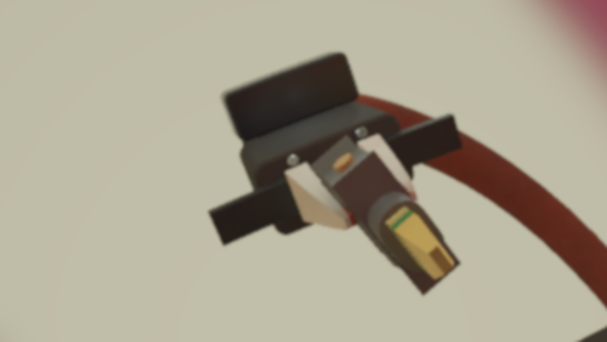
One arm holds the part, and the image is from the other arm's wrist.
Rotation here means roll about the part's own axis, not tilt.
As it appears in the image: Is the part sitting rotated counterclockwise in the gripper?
Yes
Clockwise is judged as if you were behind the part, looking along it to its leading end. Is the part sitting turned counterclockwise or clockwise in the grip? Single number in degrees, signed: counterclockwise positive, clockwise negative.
-19.6
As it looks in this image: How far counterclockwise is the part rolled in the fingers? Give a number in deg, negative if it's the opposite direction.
19.6
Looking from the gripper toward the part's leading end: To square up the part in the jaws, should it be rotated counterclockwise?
Yes
